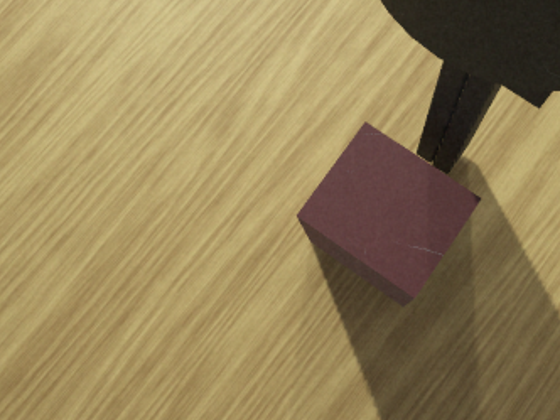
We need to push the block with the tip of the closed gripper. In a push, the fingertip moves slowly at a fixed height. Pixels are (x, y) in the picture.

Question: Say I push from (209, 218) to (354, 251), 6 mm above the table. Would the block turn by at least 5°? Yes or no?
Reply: Yes

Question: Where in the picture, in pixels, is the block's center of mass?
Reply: (386, 222)

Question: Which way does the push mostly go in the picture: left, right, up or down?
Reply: right
